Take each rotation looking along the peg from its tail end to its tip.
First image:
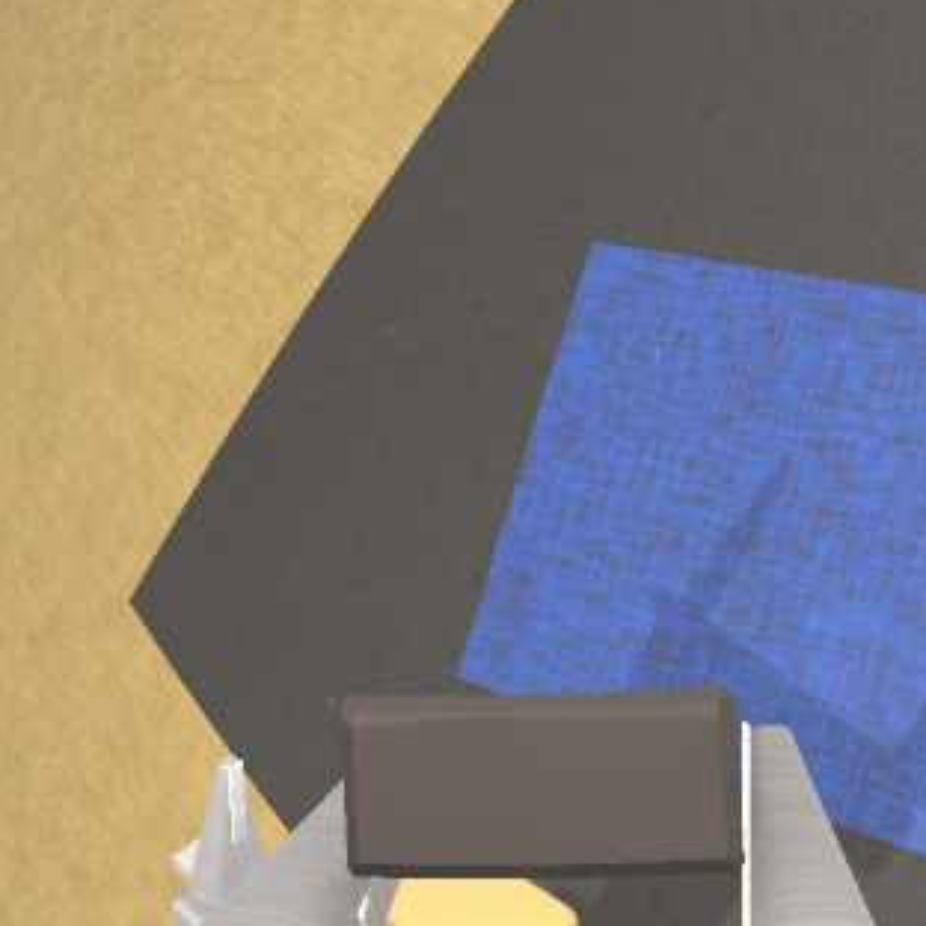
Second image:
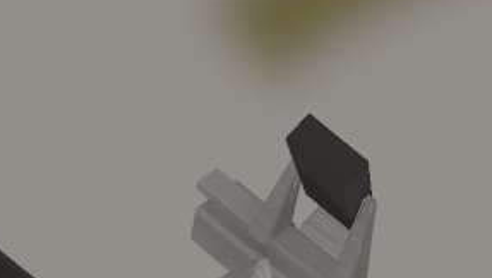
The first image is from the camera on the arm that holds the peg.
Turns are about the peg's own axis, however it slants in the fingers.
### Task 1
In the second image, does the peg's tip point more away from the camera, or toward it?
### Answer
Toward
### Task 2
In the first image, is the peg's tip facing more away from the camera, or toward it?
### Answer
Away
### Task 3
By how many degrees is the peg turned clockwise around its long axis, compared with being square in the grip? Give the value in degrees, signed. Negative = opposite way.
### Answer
-2.8
